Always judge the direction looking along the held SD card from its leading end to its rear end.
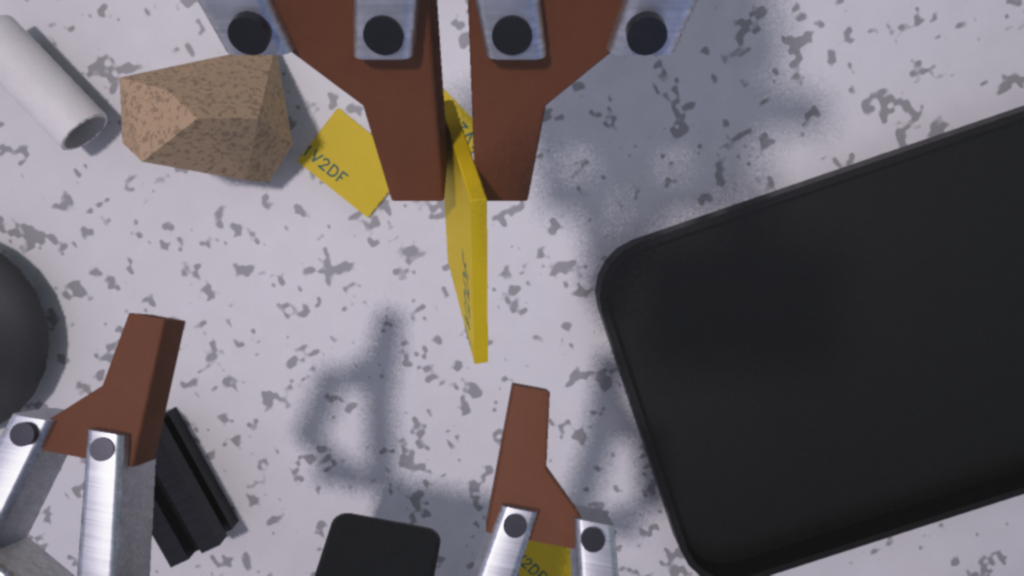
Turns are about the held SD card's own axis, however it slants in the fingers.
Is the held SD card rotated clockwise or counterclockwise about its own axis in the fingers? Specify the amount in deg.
13 degrees clockwise
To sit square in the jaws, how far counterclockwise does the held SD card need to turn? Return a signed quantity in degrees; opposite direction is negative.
13
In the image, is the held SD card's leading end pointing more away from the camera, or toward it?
Away
